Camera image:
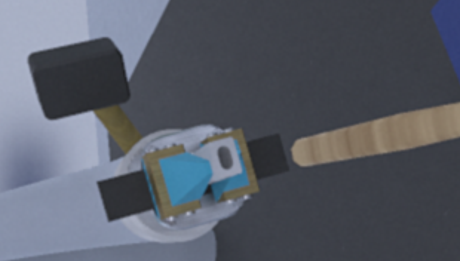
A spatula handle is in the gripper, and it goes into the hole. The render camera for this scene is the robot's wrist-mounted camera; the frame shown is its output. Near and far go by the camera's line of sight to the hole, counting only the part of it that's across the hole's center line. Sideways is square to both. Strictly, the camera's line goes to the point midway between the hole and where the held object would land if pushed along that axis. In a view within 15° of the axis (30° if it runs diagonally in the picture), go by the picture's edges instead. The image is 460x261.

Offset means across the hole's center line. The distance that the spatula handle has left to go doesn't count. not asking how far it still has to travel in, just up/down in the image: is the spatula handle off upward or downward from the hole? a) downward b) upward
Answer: a

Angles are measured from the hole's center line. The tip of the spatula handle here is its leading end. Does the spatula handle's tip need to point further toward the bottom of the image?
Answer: Yes

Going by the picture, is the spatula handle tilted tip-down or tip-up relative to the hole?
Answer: tip-up

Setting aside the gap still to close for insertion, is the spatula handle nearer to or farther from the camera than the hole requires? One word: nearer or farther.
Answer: farther

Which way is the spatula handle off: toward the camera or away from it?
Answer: Away from the camera, 3 mm.

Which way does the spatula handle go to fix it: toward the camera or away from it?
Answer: Toward the camera, 3 mm.

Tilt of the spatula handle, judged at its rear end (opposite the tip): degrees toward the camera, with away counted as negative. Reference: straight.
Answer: -4°

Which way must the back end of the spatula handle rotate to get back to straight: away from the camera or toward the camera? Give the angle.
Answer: Toward the camera, 4°
